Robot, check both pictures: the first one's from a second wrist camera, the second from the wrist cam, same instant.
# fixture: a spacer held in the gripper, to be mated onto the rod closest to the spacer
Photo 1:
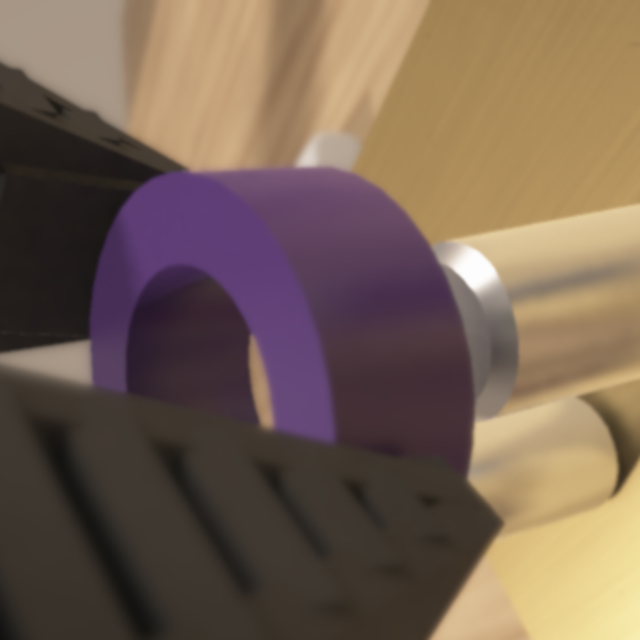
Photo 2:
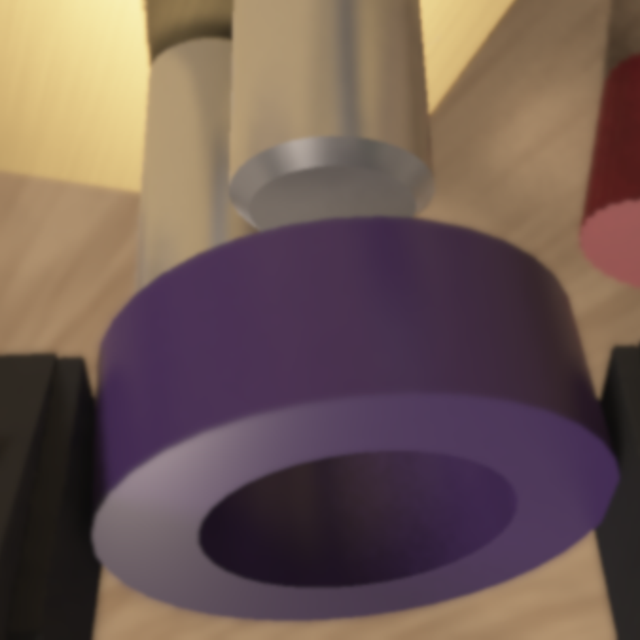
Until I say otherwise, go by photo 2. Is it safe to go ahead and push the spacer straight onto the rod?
Not yet. Swing the spacer's tail end 5° left and 8° away from the camera, pivoting on its leading end. Then slide it straight on.
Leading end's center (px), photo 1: (323, 379)
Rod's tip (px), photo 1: (442, 336)
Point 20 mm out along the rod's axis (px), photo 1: (228, 386)
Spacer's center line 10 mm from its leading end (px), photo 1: (218, 398)
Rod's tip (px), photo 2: (332, 210)
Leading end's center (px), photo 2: (337, 360)
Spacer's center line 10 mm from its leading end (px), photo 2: (354, 491)
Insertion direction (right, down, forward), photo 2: [-0.02, -0.86, 0.51]
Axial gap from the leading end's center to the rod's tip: 11 mm
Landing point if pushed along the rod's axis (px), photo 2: (333, 220)
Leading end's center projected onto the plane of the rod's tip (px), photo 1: (439, 351)
